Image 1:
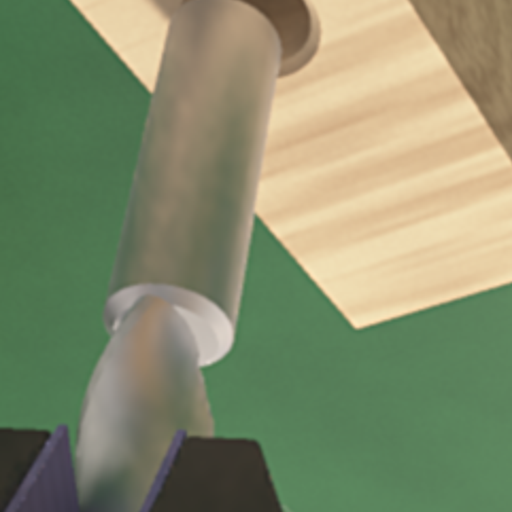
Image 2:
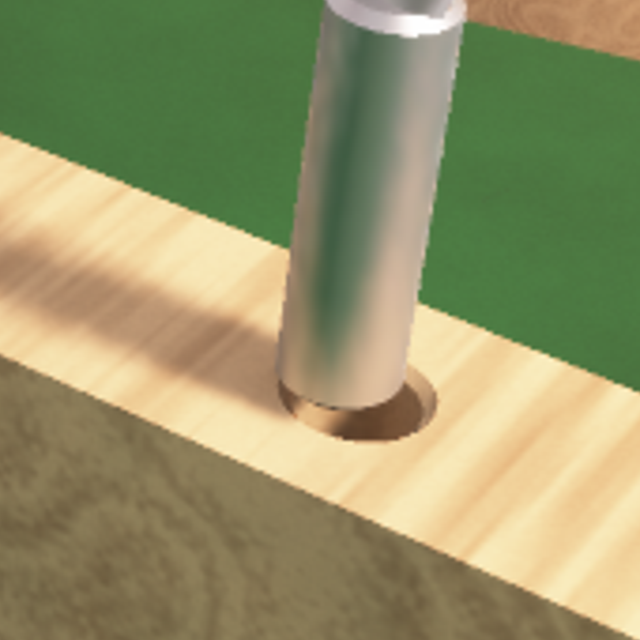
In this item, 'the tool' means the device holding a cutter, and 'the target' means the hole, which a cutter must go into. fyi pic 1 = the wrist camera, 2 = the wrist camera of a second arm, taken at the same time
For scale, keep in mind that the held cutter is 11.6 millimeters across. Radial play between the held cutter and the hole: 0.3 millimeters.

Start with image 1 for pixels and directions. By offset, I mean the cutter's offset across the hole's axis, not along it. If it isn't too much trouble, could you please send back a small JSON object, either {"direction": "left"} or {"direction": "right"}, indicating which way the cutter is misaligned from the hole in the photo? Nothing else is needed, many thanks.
{"direction": "left"}
